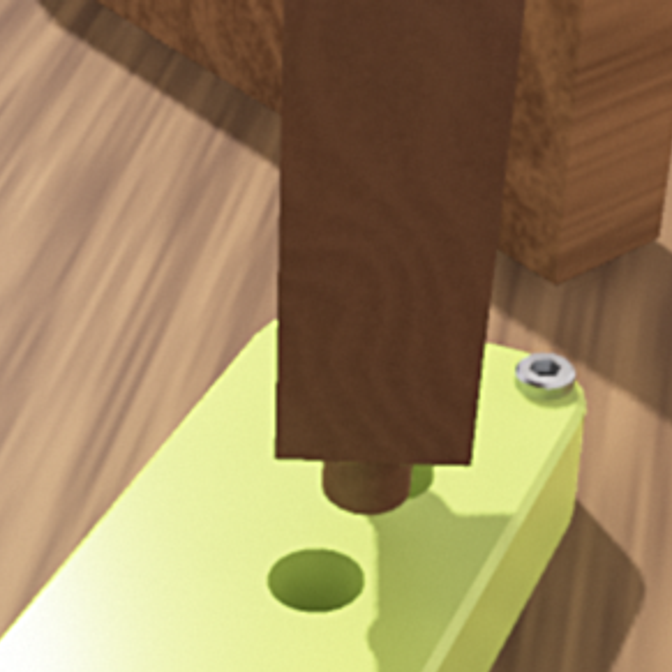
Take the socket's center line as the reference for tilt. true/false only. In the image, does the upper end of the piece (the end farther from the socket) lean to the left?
false
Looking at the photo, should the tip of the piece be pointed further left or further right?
It should be pointed further right.
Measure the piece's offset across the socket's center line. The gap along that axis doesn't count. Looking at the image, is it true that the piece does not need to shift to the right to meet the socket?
Yes
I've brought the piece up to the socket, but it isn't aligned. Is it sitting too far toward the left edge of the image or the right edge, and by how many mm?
The right edge, 1 mm
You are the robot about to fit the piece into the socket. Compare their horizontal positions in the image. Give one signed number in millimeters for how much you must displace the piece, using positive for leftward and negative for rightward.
+1 mm
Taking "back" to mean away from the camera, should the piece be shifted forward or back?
forward
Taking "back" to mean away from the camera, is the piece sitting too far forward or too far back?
too far back
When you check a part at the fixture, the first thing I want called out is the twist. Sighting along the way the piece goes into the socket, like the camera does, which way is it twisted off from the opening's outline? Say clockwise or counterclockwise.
counterclockwise
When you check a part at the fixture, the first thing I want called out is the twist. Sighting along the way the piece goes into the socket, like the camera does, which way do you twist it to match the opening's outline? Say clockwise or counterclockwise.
clockwise
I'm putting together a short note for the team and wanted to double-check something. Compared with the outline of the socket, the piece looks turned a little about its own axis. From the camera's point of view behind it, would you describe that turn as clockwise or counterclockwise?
Counterclockwise
